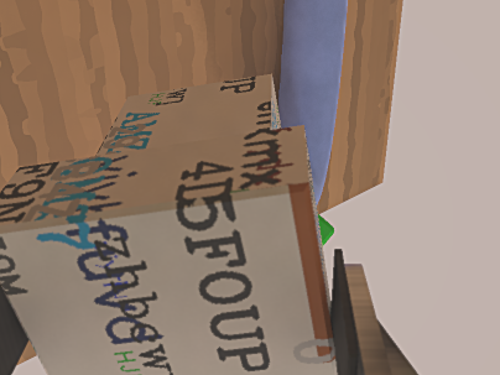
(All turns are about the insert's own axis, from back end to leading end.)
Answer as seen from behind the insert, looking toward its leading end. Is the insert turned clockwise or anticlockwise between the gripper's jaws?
anticlockwise
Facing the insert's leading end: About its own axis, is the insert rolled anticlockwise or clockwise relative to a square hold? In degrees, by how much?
clockwise, 9°
